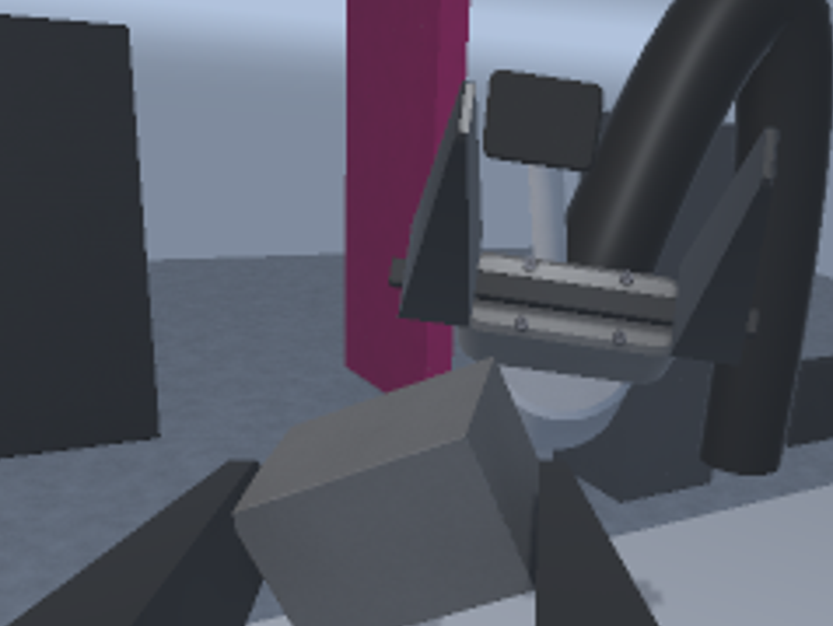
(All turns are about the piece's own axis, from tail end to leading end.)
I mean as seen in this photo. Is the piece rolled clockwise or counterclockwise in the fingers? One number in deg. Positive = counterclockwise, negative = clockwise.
+21
